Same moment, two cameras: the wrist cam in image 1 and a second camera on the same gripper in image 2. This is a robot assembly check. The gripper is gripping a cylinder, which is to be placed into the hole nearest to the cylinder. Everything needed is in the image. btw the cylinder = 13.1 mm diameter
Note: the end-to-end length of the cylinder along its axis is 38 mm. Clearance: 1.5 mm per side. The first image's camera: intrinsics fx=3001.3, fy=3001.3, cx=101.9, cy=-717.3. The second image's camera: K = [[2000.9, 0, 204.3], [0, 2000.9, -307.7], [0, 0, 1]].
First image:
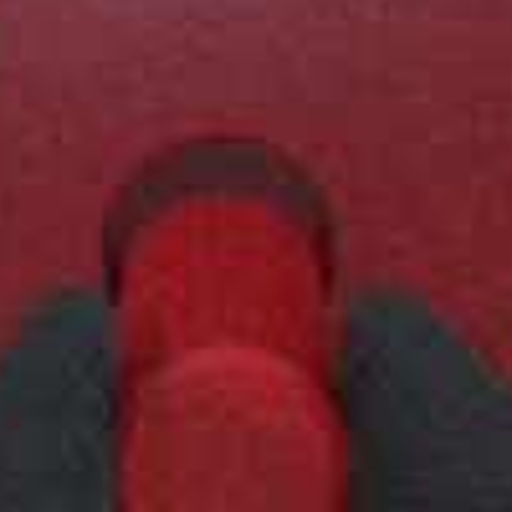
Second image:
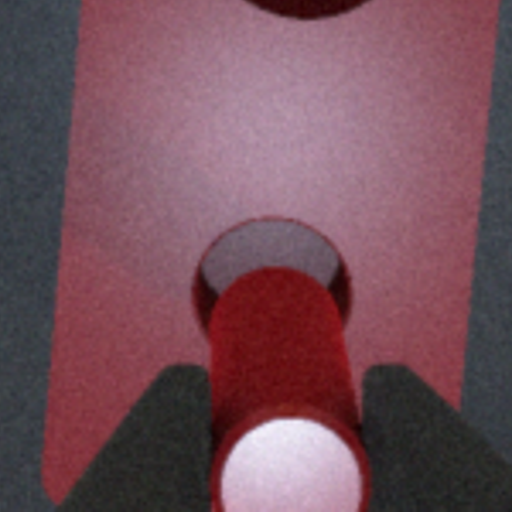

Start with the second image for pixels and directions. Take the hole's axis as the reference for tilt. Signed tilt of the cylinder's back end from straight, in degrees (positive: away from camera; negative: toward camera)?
-2°

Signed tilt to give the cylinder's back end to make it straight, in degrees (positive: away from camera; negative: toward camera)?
+2°
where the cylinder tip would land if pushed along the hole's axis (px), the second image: (273, 294)
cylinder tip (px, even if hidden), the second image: (275, 327)
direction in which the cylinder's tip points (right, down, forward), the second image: [0.00, -0.03, 1.00]
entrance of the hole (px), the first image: (219, 258)

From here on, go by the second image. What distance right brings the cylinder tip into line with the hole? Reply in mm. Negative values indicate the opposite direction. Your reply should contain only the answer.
0
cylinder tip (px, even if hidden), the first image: (221, 290)
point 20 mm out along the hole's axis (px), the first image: (226, 326)
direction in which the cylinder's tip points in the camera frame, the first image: [0.03, 0.07, 1.00]
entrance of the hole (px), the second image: (272, 296)
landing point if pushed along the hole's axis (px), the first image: (218, 261)
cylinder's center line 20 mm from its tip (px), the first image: (224, 378)
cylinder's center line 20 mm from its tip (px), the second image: (282, 404)

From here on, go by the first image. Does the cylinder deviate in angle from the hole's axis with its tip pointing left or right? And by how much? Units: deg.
right, 1°

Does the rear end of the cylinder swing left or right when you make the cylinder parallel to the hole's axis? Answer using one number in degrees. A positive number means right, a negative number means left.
1

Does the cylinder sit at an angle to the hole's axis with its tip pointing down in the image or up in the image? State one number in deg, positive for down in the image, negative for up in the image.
-2

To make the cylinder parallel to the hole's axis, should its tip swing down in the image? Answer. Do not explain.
yes

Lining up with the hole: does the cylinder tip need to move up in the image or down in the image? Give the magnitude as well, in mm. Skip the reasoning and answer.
0 mm
